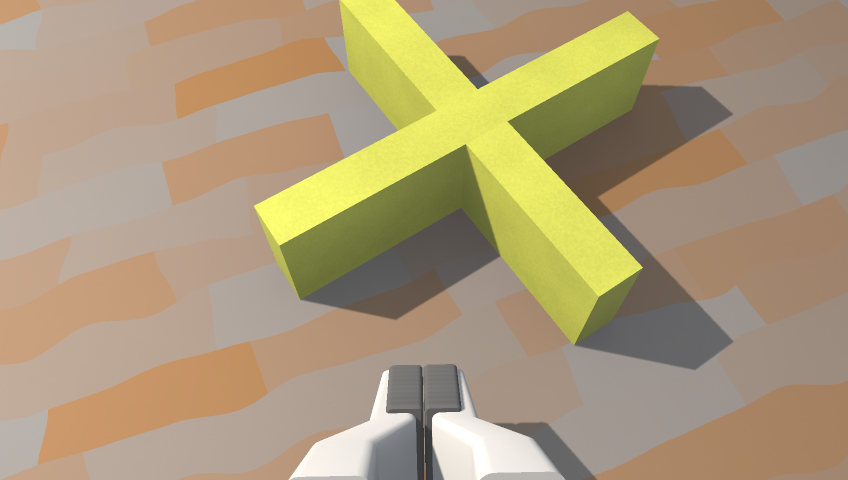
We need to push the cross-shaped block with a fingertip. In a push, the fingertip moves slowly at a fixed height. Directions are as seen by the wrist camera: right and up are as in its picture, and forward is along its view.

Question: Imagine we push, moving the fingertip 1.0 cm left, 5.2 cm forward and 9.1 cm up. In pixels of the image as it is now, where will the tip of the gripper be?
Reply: (392, 79)

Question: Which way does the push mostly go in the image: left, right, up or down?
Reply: up

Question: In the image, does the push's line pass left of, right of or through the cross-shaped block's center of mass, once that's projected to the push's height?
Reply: Left of it

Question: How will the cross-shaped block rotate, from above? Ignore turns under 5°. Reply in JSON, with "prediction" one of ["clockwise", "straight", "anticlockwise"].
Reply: {"prediction": "clockwise"}

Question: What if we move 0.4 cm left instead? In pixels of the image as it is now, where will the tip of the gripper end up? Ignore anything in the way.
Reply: (407, 406)

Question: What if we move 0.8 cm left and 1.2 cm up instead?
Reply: (391, 358)

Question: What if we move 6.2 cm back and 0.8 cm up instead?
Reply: (423, 452)
